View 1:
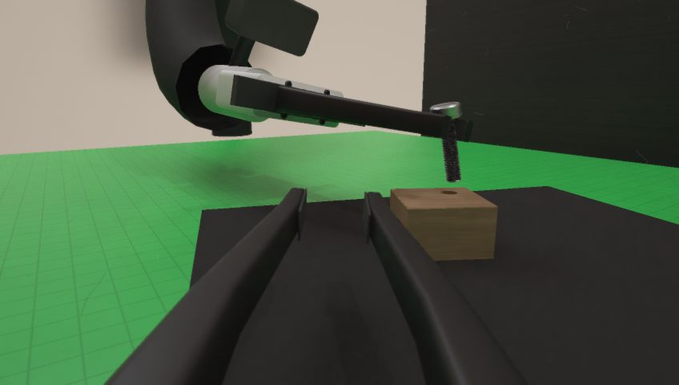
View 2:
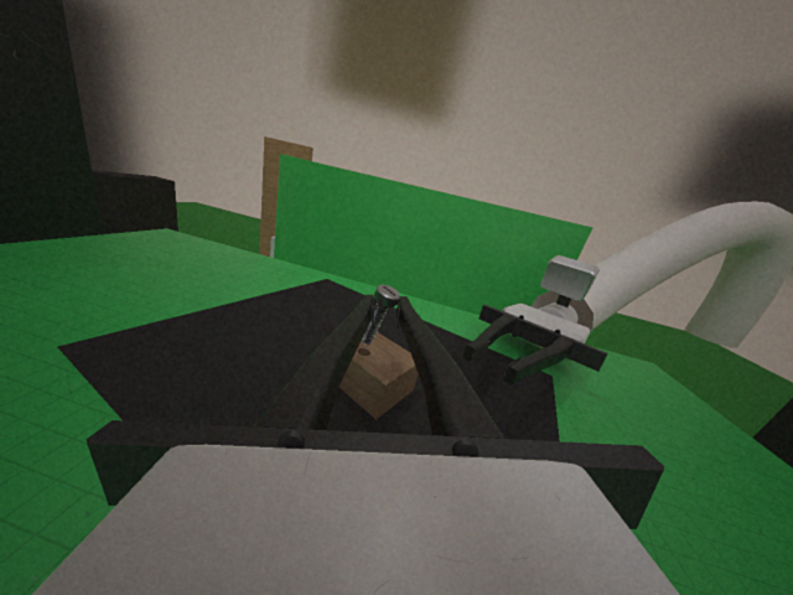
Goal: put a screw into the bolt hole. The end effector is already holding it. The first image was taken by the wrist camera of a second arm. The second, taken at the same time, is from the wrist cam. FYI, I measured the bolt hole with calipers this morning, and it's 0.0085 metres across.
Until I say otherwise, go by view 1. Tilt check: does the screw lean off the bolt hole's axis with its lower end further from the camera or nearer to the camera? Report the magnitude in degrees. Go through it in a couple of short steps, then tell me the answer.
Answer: If it were straight, the screw would be seen about 79° from end-on
It's seen about 73° from end-on
Its tail end leans 79 - 73 = 6° nearer to the camera, so its lower end points further from the camera
=> 6 degrees further
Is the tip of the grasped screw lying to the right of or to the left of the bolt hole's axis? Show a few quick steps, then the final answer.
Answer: Lower end at x=453, y=180, bolt hole at x=449, y=192
Gap along the axis ≈ 7.0 mm
Pushed straight in, it lands at x=453, y=193
Its miss has a component of 3.9 px to the right
Scale that way ≈ 1.95 px/mm
Offset = 3.9 / 1.95 = 2.0 mm
=> right
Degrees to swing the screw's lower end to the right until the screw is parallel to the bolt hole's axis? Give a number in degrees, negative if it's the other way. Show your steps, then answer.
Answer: Lower end at x=453, y=180
30 mm back along its center line: x=447, y=123
If it were straight, that would be at x=457, y=122
The difference has a component of 10.1 px to the left
At about 2.04 px/mm, that's 10.1 / 2.04 = 5.0 mm
Its tail end leans asin(5.0 / 30) = 10° that way, so its lower end points to the right
=> -10
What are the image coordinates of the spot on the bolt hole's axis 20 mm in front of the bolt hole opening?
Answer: x=451, y=155
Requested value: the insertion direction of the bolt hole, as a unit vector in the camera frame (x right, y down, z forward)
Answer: [0.00, 0.97, 0.23]
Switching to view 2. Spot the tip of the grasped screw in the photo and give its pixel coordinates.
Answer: x=366, y=341
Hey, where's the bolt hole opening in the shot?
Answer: x=363, y=352
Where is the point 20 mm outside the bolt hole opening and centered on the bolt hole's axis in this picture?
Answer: x=369, y=325
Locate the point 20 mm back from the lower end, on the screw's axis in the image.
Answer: x=377, y=317
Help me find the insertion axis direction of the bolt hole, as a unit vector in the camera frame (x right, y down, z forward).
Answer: [-0.22, 0.91, 0.36]
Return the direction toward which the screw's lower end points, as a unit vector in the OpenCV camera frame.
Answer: [-0.38, 0.82, 0.42]
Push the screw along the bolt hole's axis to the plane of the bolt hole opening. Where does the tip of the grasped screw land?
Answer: x=364, y=350
